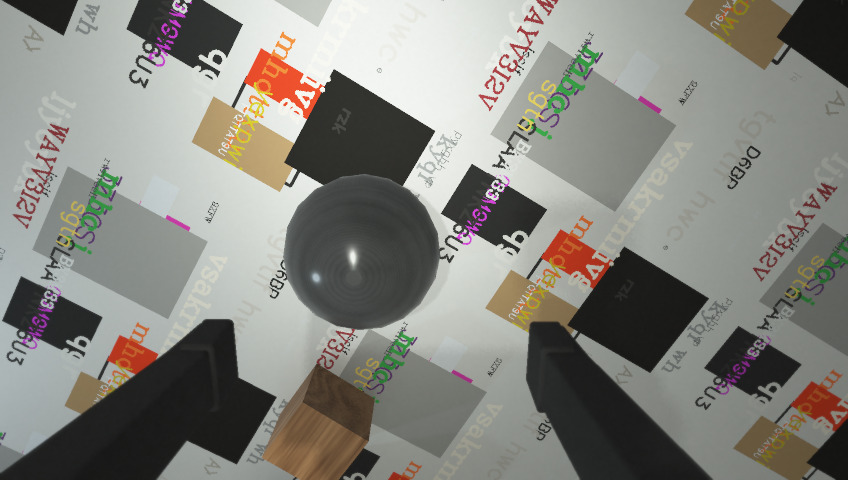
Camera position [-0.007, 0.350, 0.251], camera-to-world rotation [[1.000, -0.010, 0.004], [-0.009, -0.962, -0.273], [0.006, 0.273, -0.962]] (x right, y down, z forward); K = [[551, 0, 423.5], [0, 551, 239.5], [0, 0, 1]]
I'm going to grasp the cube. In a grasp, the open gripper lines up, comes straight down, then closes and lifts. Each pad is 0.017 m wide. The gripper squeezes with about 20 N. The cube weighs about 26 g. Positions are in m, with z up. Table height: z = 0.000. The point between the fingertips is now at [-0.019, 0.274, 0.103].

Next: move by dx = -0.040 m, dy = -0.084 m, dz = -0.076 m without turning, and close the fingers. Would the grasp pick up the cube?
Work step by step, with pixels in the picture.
Open fingertips: [220, 437] and [404, 438]
Their height above the table: 0.027 m
Way in: clear.
The fingers overlap it by 0.008 m from their tips.
Width at the pads: 0.048 m
Once gripped, the pads press on it head-on.
Weight: about 26 g
Center of mass: [321, 426], 0.001 m horizontally from the middle of where it's gripped
The pads can hold that.
Answer: Yes.

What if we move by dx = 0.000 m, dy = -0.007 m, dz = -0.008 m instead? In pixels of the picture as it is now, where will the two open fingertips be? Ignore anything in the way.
[247, 357] and [521, 359]

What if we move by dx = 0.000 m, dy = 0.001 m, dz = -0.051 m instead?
[279, 285] and [502, 286]

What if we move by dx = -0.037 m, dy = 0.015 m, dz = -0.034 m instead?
[156, 267] and [403, 269]

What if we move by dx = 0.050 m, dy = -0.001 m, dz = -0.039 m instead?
[408, 301] and [643, 303]
